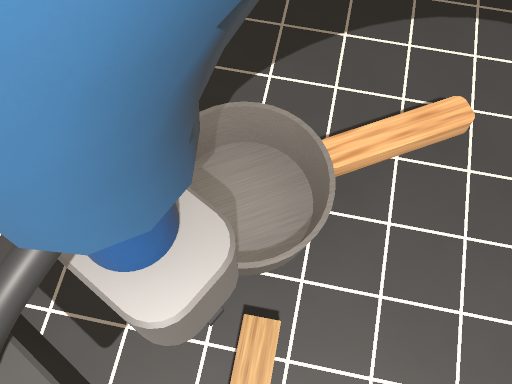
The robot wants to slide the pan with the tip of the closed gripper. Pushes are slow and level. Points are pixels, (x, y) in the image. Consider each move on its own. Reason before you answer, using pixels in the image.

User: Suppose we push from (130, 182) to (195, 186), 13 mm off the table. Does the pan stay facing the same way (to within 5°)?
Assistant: Center of mass: (257, 191)
Looking along the push, its line passes 1 mm left of the center of mass.
That leaves almost no lever to turn it.
Answer: Yes.

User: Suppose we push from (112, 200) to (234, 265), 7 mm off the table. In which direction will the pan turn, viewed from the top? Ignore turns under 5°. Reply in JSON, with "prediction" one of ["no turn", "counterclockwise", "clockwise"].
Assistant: Center of mass: (257, 191)
Looking along the push, its line passes 50 mm right of the center of mass.
Pushing on the right turns it counterclockwise.
Answer: {"prediction": "counterclockwise"}

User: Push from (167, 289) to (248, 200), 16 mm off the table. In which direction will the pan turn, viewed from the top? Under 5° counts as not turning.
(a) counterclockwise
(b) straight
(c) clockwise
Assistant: Center of mass: (257, 191)
The line of the push goes through the center of mass.
That leaves almost no lever to turn it.
Answer: b
